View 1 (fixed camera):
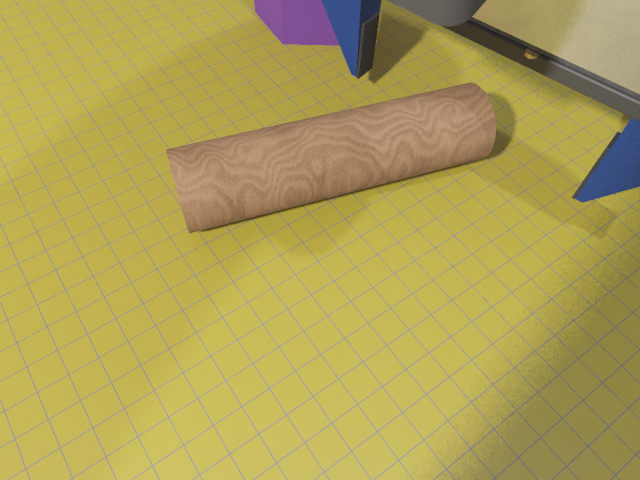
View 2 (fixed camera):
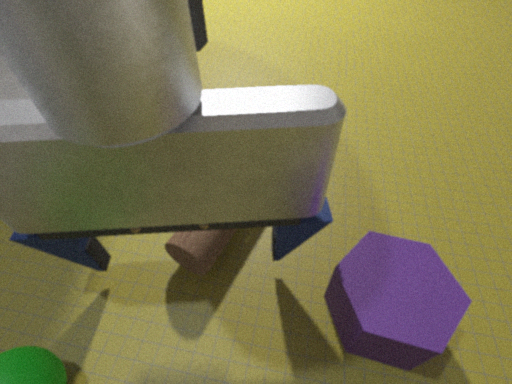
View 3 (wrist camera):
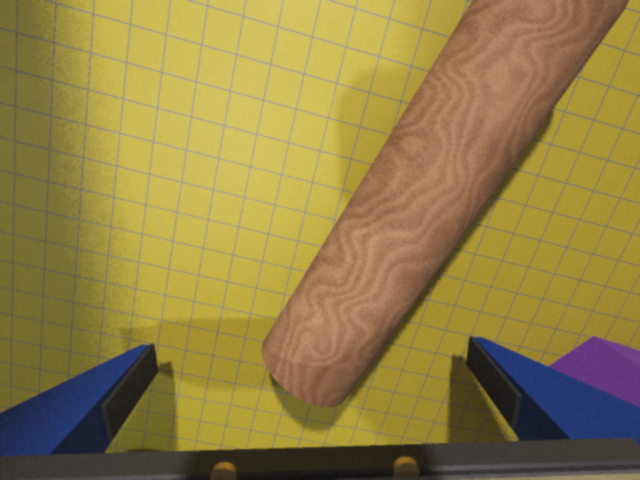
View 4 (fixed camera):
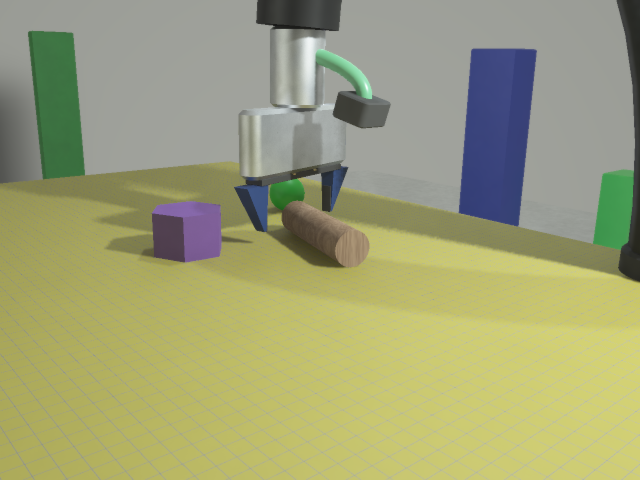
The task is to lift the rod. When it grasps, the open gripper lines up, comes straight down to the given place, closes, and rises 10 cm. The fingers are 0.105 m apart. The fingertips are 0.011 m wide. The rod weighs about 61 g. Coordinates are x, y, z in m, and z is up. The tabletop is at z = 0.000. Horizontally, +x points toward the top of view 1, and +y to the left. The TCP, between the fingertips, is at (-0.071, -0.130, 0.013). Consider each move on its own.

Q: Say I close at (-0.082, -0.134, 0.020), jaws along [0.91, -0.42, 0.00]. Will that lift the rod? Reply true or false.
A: false

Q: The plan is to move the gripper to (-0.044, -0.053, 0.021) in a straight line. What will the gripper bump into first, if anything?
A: The rod

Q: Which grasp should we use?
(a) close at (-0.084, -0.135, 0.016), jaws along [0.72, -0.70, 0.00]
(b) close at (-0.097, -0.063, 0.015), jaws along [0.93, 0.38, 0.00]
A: (b)

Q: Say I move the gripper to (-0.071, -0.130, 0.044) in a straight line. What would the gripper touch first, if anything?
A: Nothing

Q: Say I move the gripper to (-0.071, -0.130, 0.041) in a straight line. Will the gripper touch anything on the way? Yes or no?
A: No

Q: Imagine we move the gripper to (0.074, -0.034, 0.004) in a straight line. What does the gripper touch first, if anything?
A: The hexagonal block

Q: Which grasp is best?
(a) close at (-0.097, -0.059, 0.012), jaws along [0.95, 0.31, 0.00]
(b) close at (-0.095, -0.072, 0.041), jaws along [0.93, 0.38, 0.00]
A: (a)

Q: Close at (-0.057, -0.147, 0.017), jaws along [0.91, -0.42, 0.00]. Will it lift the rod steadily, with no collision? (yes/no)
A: no

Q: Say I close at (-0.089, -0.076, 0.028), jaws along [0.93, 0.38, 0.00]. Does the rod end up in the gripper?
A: No.

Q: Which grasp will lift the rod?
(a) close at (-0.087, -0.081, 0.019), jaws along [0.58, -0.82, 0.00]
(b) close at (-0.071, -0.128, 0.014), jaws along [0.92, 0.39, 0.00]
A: (b)
